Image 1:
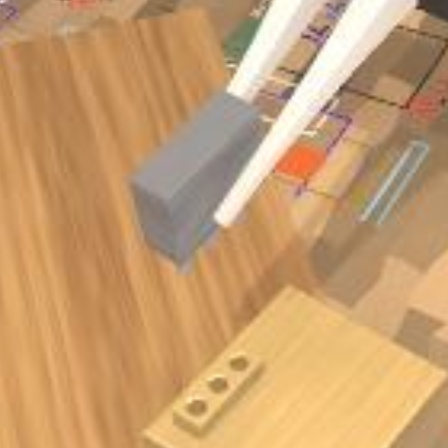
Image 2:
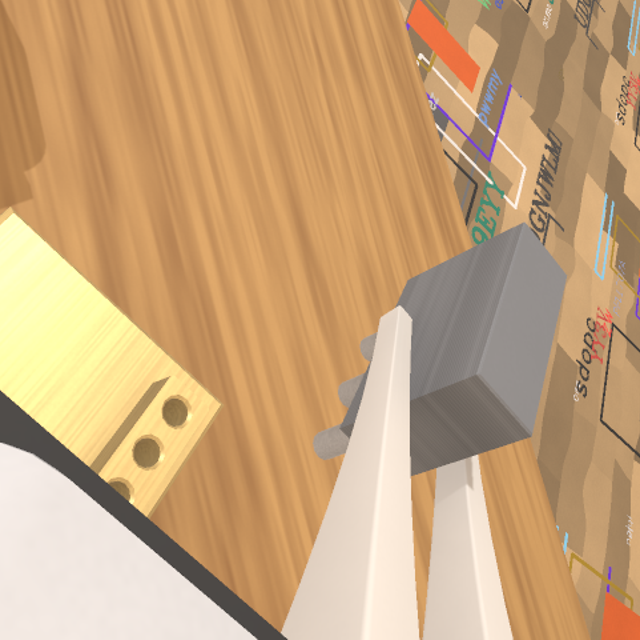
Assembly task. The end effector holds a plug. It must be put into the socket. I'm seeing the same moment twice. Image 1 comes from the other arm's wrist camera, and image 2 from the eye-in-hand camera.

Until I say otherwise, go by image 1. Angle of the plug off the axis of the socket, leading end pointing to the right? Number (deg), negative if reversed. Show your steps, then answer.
Leading end at (210, 242)
30 mm back along its center line: (199, 170)
If it were straight, that would be at (206, 161)
The difference has a component of 7.8 px to the left
At about 3.78 px/mm, that's 7.8 / 3.78 = 2.1 mm
Its rear end leans asin(2.1 / 30) = 4° that way, so its leading end points to the right
=> 4
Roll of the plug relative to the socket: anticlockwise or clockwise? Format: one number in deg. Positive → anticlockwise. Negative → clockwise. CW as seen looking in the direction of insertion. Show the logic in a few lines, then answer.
Across its leading end, its midline runs from (179, 274) to (241, 210)
Matched to the socket, that would run from (180, 275) to (240, 209)
So it's rolled about 1° clockwise
=> -1
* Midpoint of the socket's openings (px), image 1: (218, 383)
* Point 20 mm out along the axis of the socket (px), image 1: (216, 348)
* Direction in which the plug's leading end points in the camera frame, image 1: [0.11, 0.43, 0.90]
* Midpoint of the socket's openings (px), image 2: (148, 452)
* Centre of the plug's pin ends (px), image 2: (347, 394)
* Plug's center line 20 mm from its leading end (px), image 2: (430, 359)
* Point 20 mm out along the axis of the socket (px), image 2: (196, 438)
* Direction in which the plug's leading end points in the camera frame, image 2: [-0.75, 0.39, 0.53]
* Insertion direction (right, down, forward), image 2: [-0.73, 0.30, 0.62]
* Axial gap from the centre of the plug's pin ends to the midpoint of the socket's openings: 69.4 mm
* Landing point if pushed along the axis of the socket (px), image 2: (148, 452)
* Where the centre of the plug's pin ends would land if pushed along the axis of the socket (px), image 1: (218, 383)
